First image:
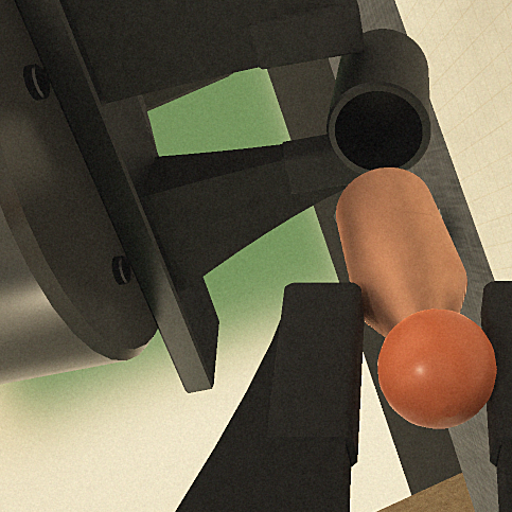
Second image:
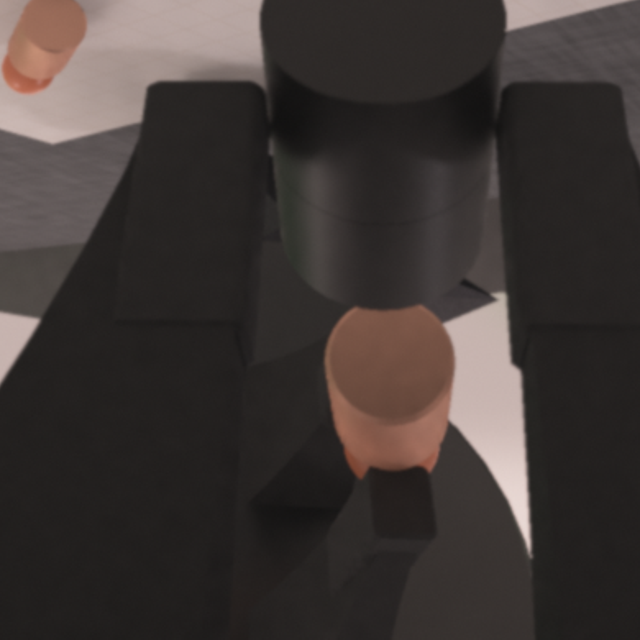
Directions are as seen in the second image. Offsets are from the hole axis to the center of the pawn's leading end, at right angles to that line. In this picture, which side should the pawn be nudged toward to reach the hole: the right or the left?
It should be nudged toward the left.
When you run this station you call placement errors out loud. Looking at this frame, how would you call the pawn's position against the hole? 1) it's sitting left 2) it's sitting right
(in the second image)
2
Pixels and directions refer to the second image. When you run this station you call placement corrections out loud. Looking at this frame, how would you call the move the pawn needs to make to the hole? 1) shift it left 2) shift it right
1
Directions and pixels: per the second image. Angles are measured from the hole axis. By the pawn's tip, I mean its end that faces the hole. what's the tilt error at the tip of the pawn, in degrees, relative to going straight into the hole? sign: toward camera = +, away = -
+12°
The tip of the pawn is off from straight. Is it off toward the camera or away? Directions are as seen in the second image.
toward
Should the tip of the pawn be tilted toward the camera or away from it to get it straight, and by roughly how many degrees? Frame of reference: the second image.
Away from the camera, 12°
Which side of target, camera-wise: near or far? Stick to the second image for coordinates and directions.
Far.
